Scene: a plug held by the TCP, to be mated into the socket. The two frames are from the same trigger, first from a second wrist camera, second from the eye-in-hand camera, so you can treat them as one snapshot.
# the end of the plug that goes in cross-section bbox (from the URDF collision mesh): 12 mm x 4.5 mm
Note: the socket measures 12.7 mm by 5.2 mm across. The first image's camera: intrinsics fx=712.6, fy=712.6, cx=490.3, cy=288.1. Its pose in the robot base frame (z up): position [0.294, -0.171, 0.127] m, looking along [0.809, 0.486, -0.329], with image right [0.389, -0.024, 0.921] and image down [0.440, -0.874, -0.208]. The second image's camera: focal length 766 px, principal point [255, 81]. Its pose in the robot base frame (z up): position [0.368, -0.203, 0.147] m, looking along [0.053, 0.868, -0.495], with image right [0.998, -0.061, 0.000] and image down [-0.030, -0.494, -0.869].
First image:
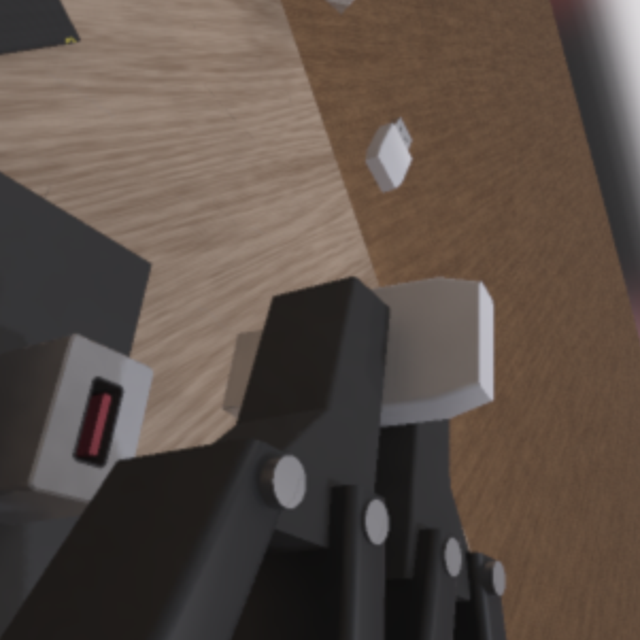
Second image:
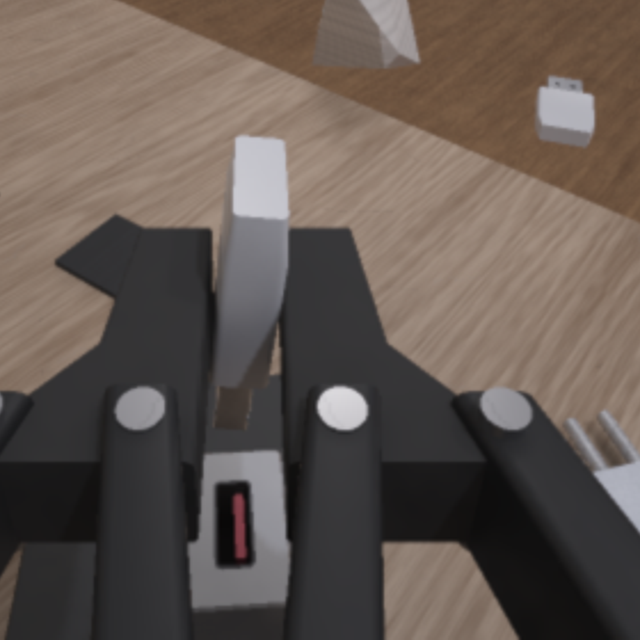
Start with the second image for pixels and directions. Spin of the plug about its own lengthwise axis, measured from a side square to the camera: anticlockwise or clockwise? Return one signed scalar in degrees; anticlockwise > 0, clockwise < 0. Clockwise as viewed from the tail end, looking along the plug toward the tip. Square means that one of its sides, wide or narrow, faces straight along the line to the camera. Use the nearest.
+5
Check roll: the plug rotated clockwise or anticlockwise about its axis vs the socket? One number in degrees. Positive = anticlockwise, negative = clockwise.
-3
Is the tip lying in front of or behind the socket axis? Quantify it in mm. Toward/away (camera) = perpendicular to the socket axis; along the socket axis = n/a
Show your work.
The second image: tip at [231, 392], socket at [233, 522]
The first image: tip at [237, 376], socket at [99, 421]
Let g be the gap along the axis, d the offset away from the second image's camera, and s the offset to the right in the second image
s ≈ 0.1 mm
In the second image it looks 15.8 mm out along the axis: 0.51 g + 0.86 d = 15.8
In the first image it looks -2.6 mm across the axis (down is positive): -0.89 d + 0.45 s = -2.6
Solving: g = 26.0 mm, d = 3.0 mm
Answer: behind, 3.0 mm
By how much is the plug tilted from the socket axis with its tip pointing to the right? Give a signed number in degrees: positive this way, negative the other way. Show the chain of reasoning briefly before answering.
Tip at [231, 392]
30 mm back along its center line: [253, 226]
If it were straight, that would be at [227, 226]
The difference has a component of 26.2 px to the right
At about 8.29 px/mm, that's 26.2 / 8.29 = 3.2 mm
Its tail end leans asin(3.2 / 30) = 6° that way, so its tip points to the left
Answer: -6
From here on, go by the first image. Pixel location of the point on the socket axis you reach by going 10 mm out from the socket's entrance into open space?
[148, 412]
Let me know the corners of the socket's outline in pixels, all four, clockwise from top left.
[95, 377], [122, 388], [103, 466], [74, 458]
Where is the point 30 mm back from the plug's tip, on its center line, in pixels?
[431, 348]
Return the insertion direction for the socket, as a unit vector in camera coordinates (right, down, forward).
[-0.92, 0.21, 0.33]
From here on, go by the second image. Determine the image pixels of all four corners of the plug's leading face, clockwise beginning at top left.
[217, 356], [247, 359], [246, 431], [213, 429]
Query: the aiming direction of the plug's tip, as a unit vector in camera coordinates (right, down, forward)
[-0.11, 0.87, 0.49]
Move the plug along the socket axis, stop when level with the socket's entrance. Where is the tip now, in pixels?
[233, 503]
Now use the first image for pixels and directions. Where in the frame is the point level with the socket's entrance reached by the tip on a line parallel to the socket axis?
[104, 404]
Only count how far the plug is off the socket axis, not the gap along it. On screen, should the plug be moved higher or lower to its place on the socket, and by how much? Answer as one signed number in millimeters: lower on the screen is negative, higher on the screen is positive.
-2.5 mm
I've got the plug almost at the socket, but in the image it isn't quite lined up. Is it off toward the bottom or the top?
top
